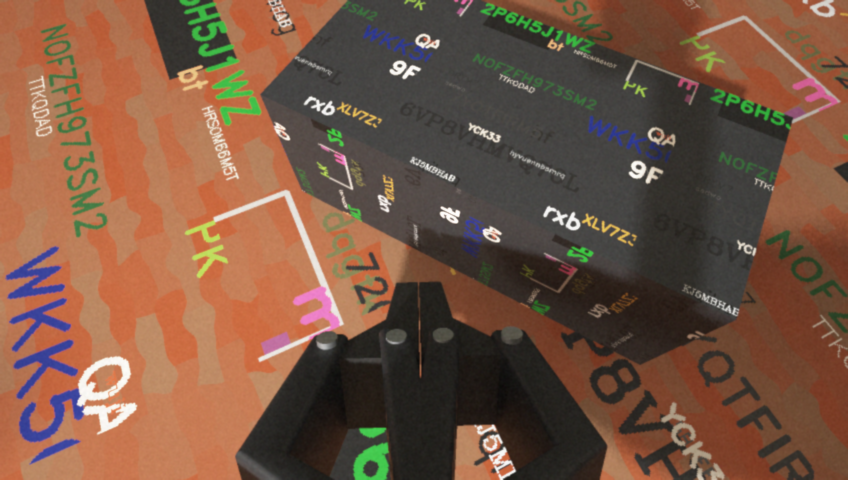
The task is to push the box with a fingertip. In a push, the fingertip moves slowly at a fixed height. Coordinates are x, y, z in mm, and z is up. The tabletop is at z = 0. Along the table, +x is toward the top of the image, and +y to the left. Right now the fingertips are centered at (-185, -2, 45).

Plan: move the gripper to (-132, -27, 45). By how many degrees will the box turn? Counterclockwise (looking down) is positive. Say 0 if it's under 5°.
0

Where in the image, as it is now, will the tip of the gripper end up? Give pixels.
(497, 159)

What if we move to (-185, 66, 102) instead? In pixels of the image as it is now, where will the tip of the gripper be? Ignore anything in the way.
(22, 216)
